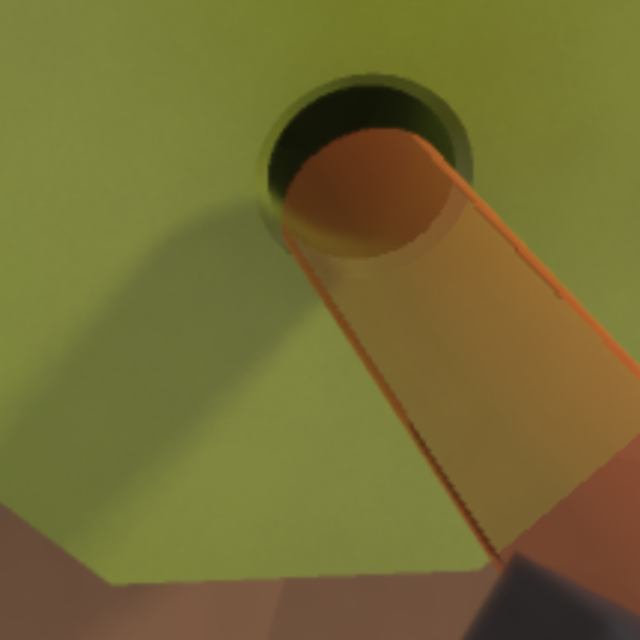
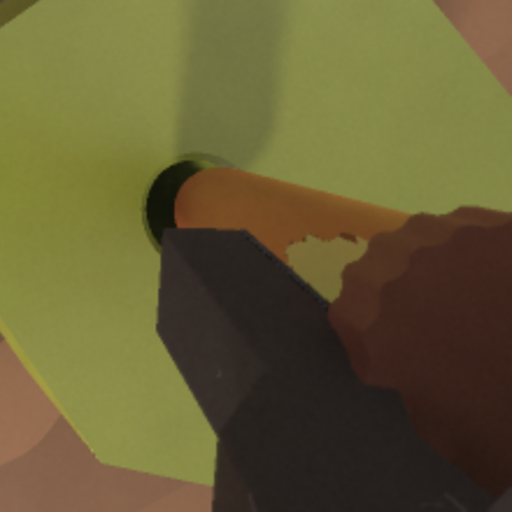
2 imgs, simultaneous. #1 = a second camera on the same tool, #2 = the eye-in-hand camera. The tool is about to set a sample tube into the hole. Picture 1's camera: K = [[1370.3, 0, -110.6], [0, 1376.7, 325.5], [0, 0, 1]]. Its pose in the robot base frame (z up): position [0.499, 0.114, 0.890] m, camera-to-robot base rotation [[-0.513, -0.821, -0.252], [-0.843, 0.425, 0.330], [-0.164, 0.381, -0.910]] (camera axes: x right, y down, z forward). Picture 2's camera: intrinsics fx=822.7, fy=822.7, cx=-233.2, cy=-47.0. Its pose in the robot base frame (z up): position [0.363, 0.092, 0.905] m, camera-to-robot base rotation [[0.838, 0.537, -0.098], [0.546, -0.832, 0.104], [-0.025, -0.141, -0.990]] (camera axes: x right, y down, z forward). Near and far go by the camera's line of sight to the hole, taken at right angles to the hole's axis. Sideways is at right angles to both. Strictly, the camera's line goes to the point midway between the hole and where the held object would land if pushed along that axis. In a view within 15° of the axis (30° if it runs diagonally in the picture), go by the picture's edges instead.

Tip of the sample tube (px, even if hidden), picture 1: (360, 201)
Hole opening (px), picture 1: (362, 178)
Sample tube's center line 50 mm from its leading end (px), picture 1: (599, 506)
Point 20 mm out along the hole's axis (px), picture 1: (392, 235)
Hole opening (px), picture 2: (201, 213)
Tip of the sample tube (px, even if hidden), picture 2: (226, 215)
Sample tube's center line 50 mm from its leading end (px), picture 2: (303, 257)
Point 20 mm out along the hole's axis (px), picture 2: (258, 233)
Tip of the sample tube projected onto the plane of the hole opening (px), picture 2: (205, 209)
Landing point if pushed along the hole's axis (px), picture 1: (350, 180)

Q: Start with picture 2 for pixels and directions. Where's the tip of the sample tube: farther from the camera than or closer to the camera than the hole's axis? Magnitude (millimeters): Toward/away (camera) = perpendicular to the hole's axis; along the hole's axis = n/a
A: Farther, 0.6 mm

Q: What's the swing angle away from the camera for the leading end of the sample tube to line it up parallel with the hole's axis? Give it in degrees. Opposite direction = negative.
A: -17

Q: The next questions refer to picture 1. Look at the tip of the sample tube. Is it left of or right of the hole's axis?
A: Left

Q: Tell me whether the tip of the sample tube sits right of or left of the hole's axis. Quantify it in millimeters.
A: Left, 1.2 mm
